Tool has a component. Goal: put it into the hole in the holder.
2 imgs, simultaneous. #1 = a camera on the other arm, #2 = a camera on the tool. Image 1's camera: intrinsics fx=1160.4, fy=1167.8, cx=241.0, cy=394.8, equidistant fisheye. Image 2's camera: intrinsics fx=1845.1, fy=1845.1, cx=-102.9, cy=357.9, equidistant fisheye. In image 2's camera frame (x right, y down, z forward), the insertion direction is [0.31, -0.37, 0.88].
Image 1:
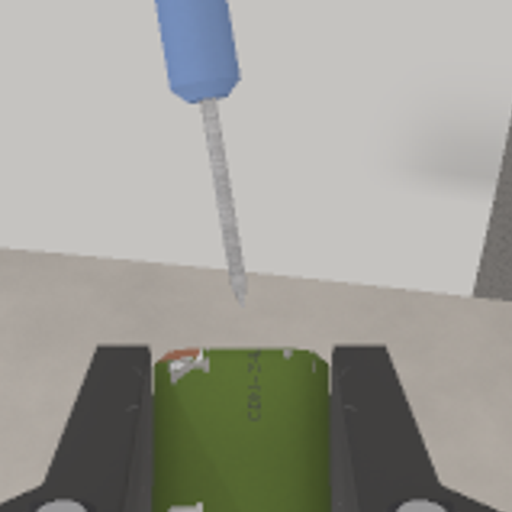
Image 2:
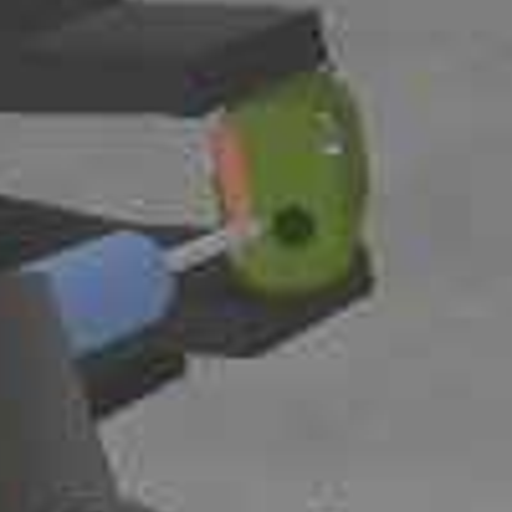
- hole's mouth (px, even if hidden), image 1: [265, 358]
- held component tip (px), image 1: [242, 308]
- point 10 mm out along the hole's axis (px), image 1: [265, 284]
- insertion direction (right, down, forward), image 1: [0.00, 0.99, -0.15]
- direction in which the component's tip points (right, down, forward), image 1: [0.16, 0.97, 0.15]
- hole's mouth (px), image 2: [293, 228]
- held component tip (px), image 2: [263, 223]
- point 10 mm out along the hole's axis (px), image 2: [283, 257]
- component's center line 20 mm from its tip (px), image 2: [178, 258]
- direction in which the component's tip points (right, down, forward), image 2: [0.60, -0.24, 0.76]
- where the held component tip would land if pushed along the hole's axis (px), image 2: [270, 206]
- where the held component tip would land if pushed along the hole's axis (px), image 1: [242, 355]
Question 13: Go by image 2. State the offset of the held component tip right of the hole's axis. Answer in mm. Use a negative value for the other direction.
-3.3
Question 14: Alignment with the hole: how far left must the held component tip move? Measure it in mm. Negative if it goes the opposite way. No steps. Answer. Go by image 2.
-3.3
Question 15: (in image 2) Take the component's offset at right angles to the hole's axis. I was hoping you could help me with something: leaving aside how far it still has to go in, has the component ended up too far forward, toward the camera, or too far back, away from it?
forward
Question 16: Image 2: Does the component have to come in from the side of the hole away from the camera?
No
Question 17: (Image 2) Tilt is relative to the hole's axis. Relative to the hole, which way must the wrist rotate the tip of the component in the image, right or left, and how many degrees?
Left, 19.6 degrees
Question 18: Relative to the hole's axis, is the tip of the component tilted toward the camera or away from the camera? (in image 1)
away
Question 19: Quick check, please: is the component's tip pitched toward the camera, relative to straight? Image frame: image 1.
No
